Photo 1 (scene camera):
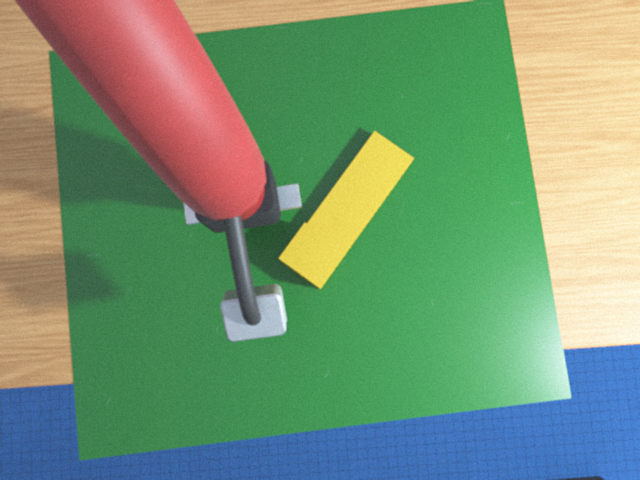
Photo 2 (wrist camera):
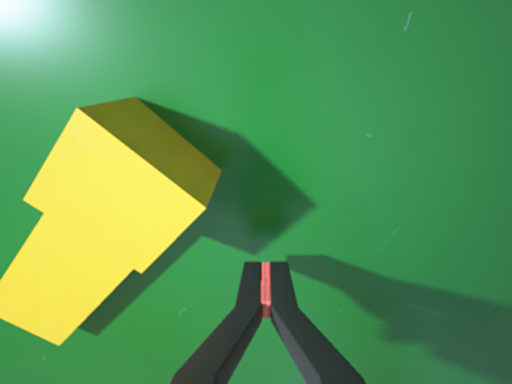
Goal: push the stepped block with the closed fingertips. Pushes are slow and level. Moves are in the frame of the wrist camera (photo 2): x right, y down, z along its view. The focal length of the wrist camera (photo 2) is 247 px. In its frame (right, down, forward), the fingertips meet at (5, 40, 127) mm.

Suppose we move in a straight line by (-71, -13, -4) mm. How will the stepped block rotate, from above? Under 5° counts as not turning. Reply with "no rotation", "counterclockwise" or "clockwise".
no rotation

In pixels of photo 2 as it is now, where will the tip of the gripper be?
(124, 245)

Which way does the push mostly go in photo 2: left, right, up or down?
left

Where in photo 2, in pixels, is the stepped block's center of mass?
(98, 233)

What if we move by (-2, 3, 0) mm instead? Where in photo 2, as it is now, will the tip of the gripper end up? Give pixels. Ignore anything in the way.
(261, 274)
